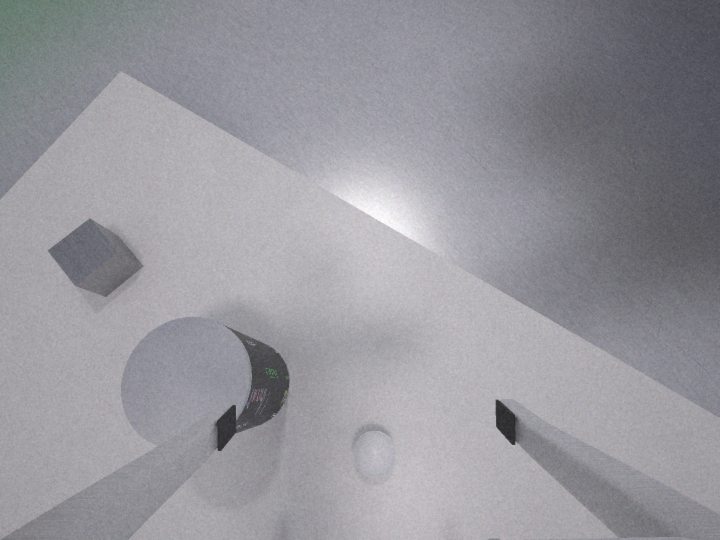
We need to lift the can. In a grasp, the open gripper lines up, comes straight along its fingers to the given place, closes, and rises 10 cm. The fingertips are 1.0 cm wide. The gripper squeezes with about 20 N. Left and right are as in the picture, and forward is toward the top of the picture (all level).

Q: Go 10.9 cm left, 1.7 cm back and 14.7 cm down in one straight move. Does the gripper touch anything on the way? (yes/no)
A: yes
